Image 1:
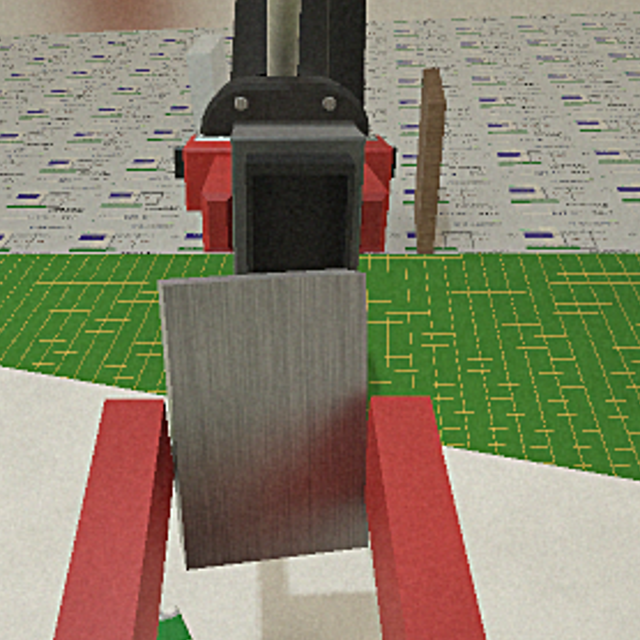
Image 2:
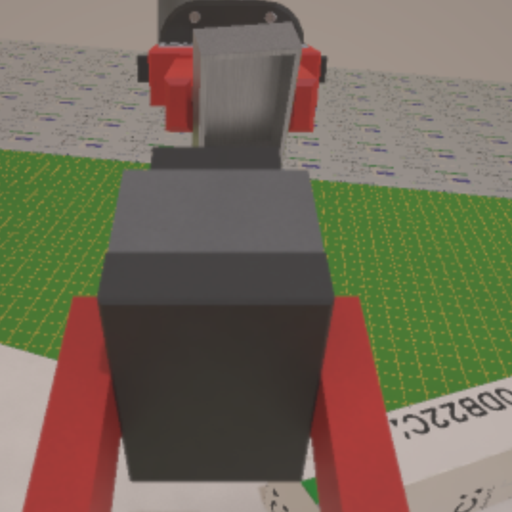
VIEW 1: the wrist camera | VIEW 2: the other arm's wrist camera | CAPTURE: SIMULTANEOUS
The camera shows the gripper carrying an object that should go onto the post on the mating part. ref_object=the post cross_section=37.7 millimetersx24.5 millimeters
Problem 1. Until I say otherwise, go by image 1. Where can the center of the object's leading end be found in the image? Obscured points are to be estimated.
(257, 407)

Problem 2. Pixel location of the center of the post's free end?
(298, 248)

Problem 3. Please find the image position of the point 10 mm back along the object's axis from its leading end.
(270, 422)

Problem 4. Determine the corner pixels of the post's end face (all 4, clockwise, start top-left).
(245, 163), (355, 163), (347, 326), (247, 326)

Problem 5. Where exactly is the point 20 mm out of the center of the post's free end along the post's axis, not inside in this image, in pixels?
(302, 272)

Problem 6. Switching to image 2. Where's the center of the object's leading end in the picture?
(246, 115)

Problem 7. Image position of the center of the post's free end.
(215, 227)

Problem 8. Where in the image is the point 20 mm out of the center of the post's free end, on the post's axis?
(215, 177)

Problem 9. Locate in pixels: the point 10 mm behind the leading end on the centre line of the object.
(239, 94)

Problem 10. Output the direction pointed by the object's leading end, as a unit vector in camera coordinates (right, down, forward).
[0.19, 0.83, -0.52]

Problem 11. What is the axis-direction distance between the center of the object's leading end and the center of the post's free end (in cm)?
6.85

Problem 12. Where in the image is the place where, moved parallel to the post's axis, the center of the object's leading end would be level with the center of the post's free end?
(256, 258)

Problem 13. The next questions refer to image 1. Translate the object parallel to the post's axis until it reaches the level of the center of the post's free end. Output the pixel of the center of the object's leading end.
(260, 284)

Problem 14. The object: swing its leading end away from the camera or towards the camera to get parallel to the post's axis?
towards

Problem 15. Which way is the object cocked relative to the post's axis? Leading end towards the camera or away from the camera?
away

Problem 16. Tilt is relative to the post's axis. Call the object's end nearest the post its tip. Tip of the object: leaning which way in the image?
Left

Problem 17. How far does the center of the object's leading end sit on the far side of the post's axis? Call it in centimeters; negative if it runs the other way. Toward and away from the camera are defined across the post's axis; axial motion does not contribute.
0.77

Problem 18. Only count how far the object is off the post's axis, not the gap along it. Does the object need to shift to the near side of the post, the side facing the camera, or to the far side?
near

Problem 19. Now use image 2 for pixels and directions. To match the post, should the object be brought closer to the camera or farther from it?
Closer

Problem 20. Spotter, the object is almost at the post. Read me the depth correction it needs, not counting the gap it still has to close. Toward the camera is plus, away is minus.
+8.8 mm
